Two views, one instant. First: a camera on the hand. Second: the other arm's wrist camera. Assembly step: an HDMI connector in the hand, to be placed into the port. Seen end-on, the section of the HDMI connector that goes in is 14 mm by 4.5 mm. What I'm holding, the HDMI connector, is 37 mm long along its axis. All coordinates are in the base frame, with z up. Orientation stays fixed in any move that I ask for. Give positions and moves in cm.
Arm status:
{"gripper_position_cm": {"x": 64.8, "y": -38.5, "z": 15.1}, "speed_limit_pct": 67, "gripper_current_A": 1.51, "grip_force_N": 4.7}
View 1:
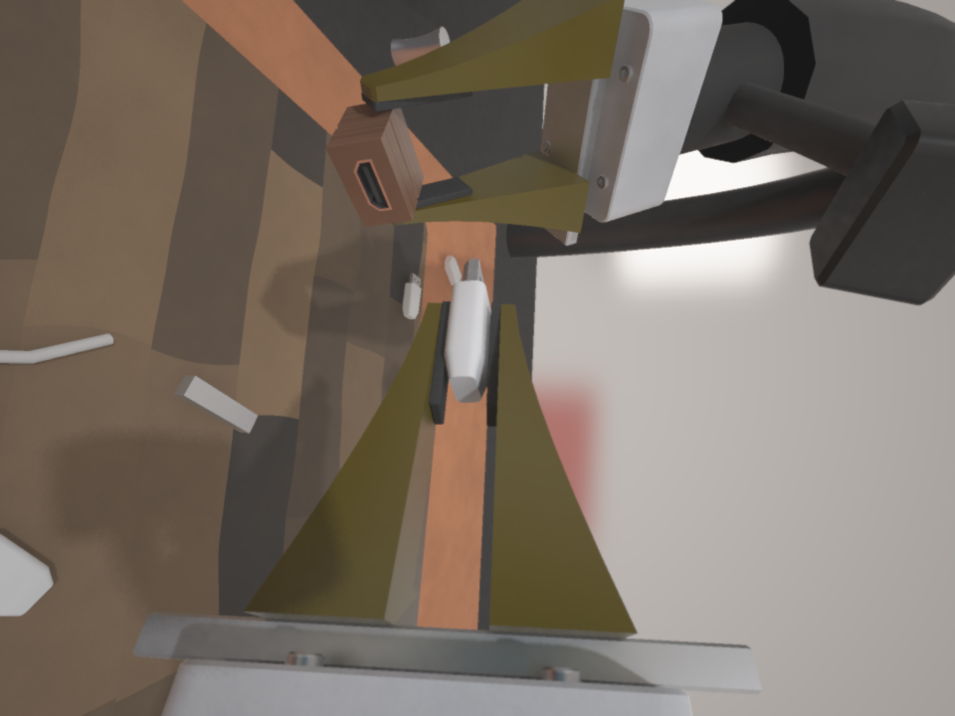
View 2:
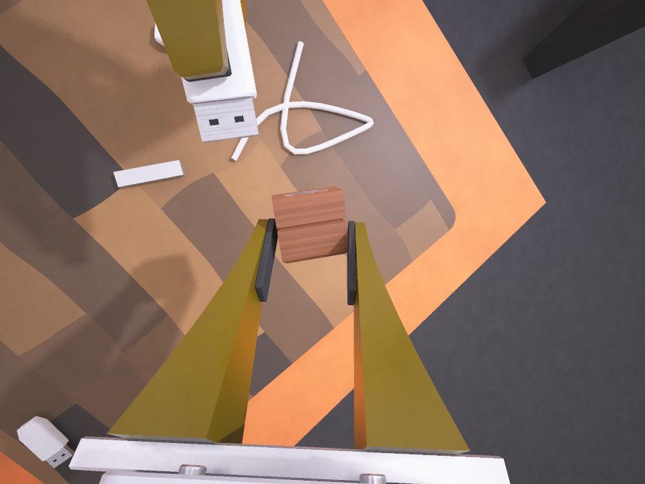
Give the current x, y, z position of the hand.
{"x": 64.8, "y": -38.5, "z": 15.1}
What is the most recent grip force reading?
4.7 N
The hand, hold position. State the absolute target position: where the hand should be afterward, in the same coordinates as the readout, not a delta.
{"x": 64.8, "y": -38.5, "z": 15.1}
